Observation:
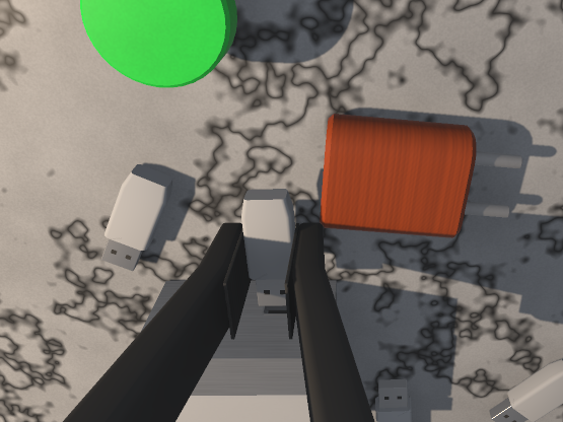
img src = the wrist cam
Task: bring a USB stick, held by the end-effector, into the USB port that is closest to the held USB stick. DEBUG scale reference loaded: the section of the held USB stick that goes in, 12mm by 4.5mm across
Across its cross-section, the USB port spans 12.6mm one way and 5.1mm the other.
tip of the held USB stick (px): (277, 301)
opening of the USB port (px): (281, 308)
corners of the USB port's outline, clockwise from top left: (265, 303), (300, 303), (298, 313), (263, 313)
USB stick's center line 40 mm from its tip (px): (266, 196)
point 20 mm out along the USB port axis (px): (278, 263)
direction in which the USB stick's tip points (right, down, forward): [0.03, 0.93, 0.37]
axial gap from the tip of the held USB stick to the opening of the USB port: 10 mm
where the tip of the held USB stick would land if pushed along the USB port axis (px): (279, 324)
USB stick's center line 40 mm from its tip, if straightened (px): (268, 200)
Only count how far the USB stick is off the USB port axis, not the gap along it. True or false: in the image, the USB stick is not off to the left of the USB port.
False
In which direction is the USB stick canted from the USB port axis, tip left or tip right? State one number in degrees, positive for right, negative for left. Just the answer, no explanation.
1
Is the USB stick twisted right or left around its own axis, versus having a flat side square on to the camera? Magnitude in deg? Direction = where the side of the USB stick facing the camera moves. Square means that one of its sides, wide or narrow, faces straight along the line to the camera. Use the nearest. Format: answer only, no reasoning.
left, 13 deg
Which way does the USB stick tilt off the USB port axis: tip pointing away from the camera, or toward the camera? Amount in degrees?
toward, 3 deg
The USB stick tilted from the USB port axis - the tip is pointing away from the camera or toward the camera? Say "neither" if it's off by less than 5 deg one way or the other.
neither
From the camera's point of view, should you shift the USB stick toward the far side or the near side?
The far side
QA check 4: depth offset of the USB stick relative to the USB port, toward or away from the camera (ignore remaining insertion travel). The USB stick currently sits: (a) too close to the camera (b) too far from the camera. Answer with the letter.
a
